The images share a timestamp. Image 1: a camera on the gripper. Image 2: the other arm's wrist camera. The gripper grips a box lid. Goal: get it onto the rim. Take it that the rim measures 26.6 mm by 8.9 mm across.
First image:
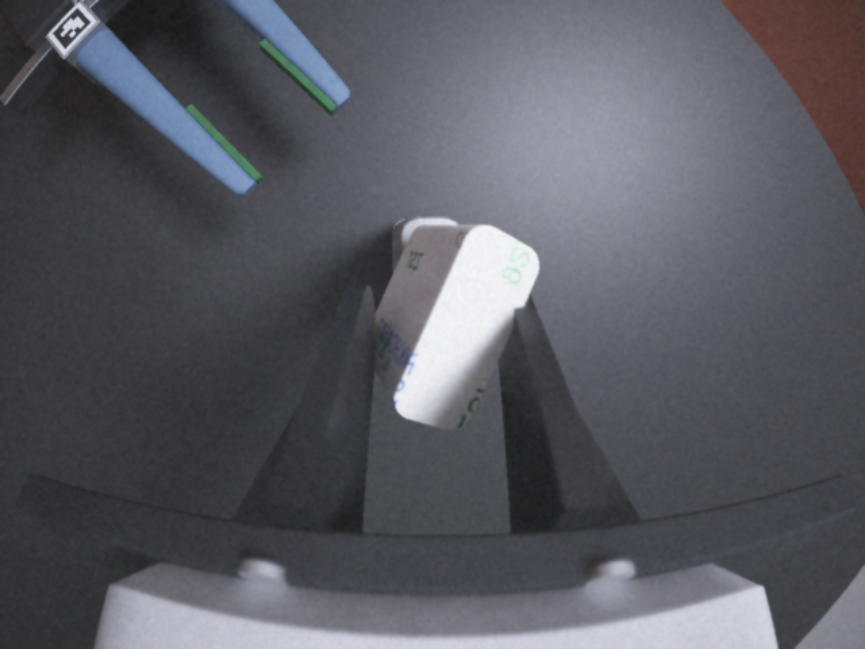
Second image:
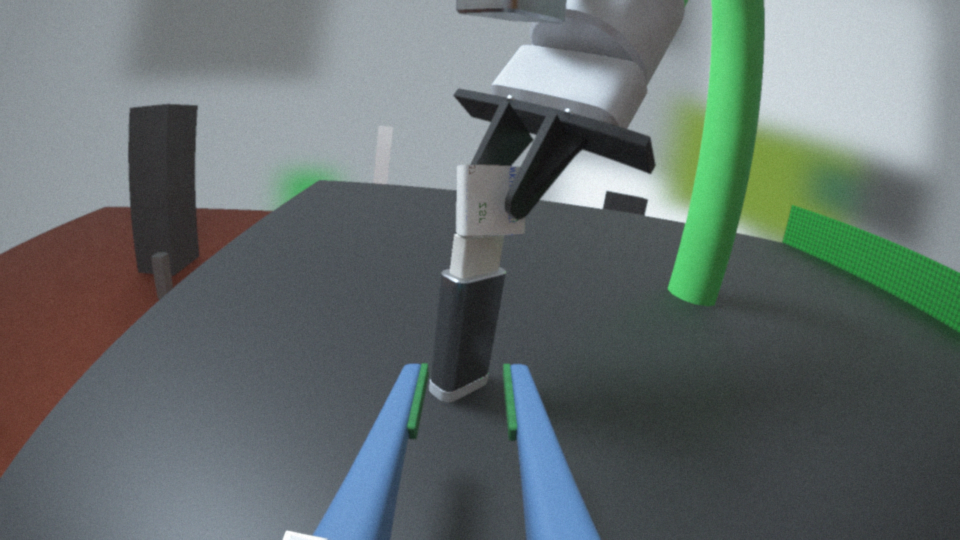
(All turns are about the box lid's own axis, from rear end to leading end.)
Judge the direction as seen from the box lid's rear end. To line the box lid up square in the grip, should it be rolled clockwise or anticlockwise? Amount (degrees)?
Anticlockwise, 26 deg
